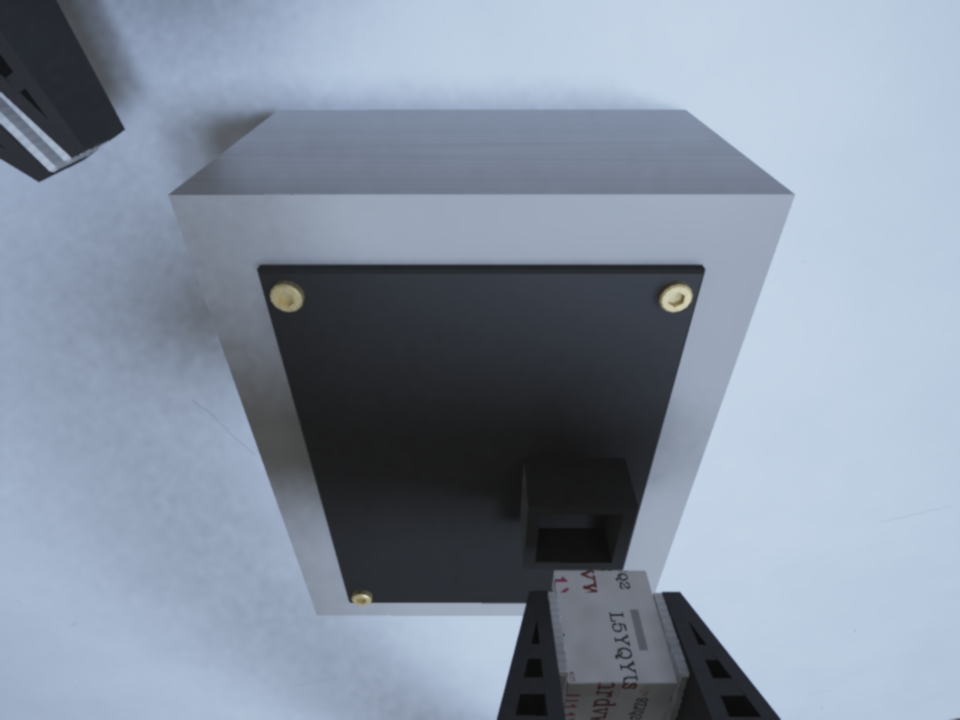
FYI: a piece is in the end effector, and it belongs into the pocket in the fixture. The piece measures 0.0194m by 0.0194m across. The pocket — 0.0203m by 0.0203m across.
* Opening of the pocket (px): (577, 539)
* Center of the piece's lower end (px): (594, 596)
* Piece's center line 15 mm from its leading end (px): (607, 666)
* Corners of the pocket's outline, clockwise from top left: (539, 514), (623, 514), (611, 562), (535, 562)
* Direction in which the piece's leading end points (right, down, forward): [0.00, -0.57, 0.82]
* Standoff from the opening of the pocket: 18.1 mm
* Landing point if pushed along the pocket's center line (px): (582, 527)
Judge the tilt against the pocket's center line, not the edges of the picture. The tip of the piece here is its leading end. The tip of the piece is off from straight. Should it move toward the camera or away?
toward
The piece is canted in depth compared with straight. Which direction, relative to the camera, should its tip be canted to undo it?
Toward the camera
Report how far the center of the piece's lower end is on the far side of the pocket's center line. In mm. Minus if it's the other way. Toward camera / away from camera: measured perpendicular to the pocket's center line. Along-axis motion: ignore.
-4.8
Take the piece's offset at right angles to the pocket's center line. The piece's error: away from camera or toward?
Toward the camera.
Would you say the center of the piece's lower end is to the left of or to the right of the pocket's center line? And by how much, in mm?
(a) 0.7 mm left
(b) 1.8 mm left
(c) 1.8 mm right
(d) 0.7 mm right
c
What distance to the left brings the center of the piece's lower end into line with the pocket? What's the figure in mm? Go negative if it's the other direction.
1.8
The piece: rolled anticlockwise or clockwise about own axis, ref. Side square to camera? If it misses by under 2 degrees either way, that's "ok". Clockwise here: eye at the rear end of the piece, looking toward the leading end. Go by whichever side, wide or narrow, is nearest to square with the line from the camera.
Clockwise
